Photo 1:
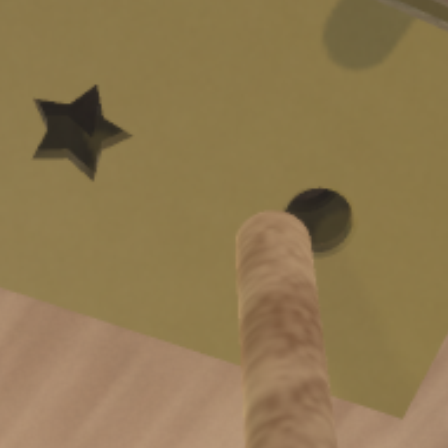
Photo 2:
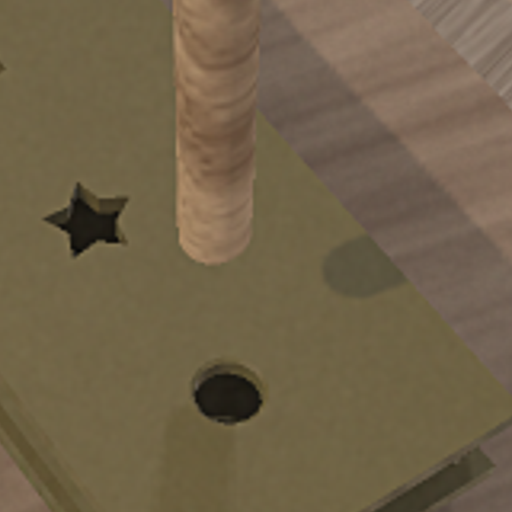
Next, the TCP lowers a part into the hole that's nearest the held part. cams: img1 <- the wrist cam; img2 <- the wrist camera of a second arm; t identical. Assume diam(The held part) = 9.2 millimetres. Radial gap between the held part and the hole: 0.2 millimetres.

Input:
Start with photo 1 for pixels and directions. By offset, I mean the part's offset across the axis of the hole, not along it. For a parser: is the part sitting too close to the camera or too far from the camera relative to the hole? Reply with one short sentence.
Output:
It is too close to the camera.
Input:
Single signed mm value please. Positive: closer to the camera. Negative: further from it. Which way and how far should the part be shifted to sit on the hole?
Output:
-8.7
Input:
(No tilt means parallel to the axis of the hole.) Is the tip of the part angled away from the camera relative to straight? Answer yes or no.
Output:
no
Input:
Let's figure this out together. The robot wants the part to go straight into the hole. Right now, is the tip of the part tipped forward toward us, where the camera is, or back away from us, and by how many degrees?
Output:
Forward toward us, 2 degrees.
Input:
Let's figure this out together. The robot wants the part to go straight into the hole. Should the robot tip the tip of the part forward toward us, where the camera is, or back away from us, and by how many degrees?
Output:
Back away from us, 2 degrees.
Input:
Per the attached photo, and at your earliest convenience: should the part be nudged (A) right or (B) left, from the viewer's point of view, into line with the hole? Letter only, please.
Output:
A
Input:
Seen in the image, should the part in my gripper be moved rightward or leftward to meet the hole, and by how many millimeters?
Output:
Rightward, 6.5 mm
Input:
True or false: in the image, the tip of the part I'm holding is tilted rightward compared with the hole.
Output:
True
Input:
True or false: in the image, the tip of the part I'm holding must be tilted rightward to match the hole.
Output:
False
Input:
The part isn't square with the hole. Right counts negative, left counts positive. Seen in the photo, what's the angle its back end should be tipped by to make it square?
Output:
-4°
